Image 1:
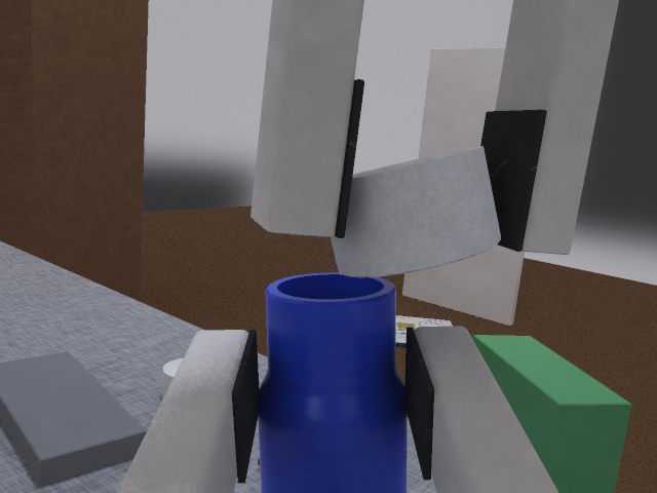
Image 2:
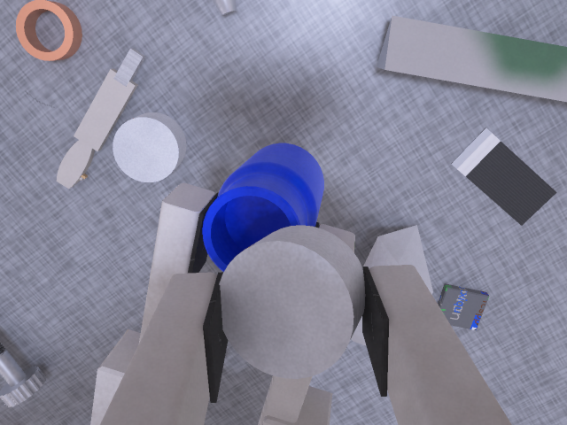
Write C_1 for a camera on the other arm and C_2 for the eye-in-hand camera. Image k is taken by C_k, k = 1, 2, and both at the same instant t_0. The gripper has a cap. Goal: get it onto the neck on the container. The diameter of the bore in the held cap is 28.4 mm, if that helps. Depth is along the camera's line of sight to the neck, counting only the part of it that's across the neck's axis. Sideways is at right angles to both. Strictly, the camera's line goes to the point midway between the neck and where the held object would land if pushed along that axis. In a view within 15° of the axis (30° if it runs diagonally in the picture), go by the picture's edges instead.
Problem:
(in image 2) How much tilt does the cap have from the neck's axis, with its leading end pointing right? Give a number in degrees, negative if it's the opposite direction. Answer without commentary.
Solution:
+12.3
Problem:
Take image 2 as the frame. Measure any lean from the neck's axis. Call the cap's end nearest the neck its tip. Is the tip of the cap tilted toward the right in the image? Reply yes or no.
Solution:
yes
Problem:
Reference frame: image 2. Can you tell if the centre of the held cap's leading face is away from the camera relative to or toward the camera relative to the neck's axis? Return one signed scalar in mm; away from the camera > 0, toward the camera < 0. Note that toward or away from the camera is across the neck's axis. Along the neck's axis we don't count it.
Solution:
+4.4
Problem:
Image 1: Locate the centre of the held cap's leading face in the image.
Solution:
(418, 254)
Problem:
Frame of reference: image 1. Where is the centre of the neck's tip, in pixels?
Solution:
(330, 285)
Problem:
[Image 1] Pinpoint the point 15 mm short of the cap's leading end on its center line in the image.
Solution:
(401, 177)
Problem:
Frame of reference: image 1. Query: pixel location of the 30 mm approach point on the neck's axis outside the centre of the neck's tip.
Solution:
(328, 135)
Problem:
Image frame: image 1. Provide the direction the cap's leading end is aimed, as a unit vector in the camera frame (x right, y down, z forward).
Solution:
[0.23, 0.96, 0.13]
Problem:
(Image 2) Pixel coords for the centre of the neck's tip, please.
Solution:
(251, 236)
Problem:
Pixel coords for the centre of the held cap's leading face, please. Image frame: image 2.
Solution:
(304, 286)
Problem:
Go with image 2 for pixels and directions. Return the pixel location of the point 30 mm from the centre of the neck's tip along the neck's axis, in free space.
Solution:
(223, 282)
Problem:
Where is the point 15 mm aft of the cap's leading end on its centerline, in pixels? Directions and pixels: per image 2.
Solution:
(285, 307)
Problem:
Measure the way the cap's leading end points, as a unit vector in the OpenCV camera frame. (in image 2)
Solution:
[0.32, -0.17, 0.93]
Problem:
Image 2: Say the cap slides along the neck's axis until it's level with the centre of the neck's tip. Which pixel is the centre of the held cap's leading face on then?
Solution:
(307, 275)
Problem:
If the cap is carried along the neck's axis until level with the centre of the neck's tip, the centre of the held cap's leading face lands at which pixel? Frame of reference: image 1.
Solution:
(417, 291)
